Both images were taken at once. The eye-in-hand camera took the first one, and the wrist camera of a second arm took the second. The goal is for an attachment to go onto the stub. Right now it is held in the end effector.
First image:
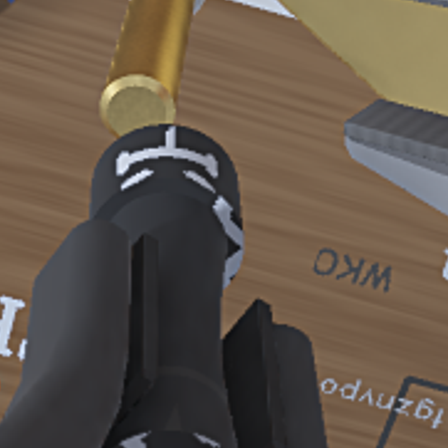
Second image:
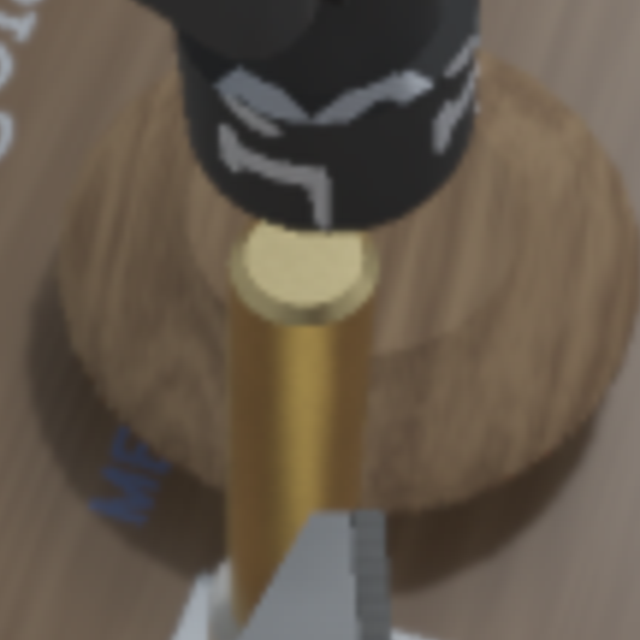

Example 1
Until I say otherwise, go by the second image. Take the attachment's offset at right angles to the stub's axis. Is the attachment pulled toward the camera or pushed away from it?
pulled
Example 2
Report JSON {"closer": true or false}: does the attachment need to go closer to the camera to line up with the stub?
{"closer": false}
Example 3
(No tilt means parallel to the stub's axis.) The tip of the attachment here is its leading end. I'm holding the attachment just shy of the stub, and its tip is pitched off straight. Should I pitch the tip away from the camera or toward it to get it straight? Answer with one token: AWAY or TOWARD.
TOWARD
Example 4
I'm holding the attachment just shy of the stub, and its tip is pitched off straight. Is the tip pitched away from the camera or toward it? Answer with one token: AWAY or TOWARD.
AWAY
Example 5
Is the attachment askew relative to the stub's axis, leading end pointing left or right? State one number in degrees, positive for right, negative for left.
3.1
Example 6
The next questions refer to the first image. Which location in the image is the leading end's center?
(164, 188)
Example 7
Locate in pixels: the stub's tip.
(136, 113)
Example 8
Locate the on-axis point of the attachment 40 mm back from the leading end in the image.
(167, 401)
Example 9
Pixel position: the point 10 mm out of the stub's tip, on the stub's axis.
(129, 145)
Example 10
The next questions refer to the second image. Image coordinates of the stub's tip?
(304, 255)
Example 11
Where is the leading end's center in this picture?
(330, 110)
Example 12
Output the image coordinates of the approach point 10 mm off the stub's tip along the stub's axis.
(307, 169)
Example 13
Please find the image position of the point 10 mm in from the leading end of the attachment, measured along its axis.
(325, 16)
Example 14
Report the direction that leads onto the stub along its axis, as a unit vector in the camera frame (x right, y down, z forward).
[0.01, 0.46, 0.89]
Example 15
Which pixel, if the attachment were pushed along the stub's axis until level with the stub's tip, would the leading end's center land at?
(319, 327)
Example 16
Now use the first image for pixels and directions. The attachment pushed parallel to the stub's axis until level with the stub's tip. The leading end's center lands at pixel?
(179, 105)
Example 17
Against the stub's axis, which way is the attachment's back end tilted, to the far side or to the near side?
Far side
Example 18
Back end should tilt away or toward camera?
toward
